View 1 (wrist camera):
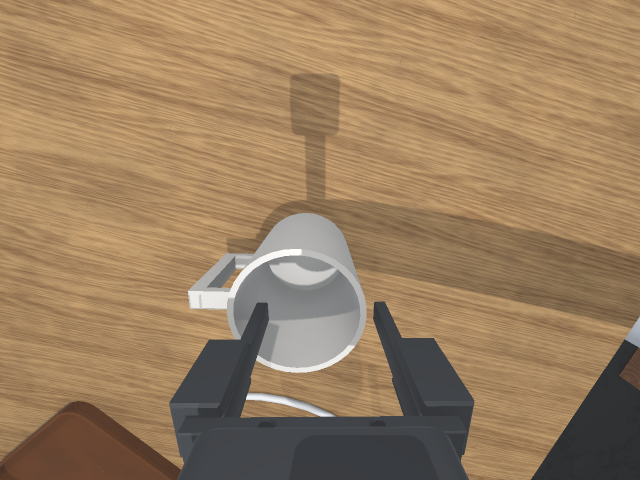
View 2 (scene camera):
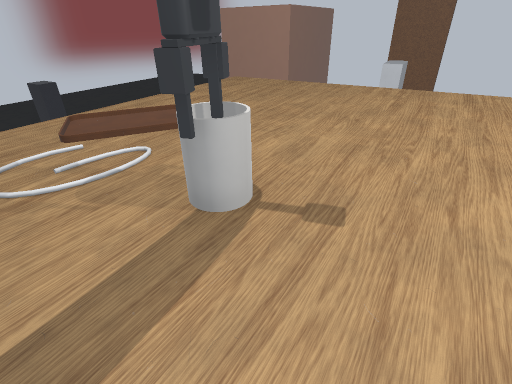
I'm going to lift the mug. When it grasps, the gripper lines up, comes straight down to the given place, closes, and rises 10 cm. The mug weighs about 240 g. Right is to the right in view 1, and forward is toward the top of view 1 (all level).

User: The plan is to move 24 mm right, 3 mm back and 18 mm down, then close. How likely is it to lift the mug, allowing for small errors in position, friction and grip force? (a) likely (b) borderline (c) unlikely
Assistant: a

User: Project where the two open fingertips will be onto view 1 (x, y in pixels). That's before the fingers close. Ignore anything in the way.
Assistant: [309, 300] and [403, 300]

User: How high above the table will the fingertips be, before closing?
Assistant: 70 mm

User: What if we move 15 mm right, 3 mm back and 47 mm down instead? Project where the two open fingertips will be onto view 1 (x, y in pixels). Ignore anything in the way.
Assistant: [298, 281] and [379, 281]

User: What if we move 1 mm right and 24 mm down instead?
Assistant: [277, 292] and [368, 292]
